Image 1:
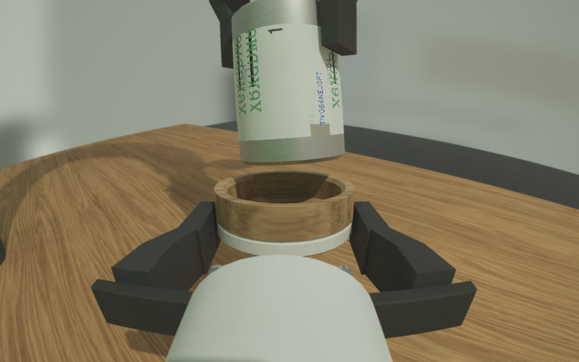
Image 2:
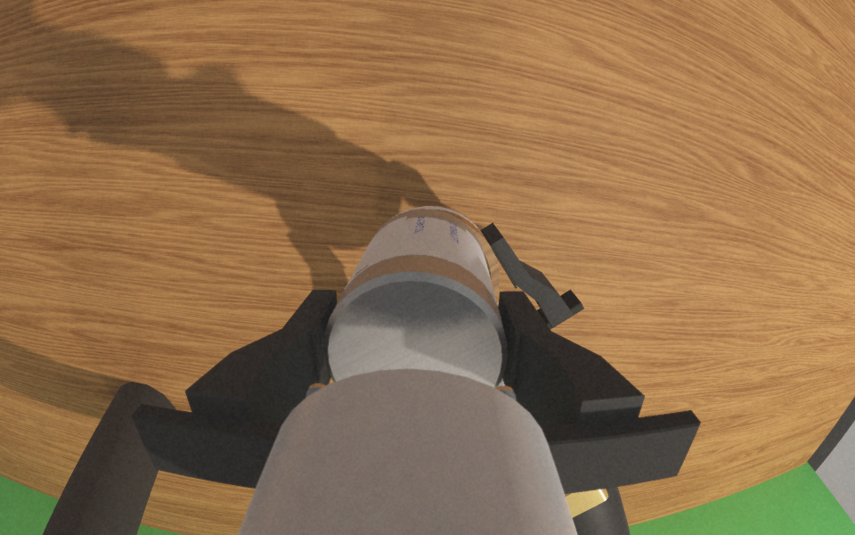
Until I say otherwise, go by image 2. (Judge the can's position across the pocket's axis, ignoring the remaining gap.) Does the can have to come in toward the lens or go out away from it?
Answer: out

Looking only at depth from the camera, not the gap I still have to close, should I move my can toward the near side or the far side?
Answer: Toward the far side.

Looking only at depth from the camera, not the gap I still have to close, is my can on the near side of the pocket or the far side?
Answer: It's on the near side.

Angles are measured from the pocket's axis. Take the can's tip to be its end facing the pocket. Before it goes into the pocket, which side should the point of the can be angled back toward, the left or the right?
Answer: It should be angled back toward the left.

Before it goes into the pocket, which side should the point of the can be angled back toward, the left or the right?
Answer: It should be angled back toward the left.

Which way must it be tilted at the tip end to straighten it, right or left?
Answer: left

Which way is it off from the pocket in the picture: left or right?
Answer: Left

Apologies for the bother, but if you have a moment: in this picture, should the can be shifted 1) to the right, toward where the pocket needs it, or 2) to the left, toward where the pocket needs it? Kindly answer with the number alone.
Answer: 1
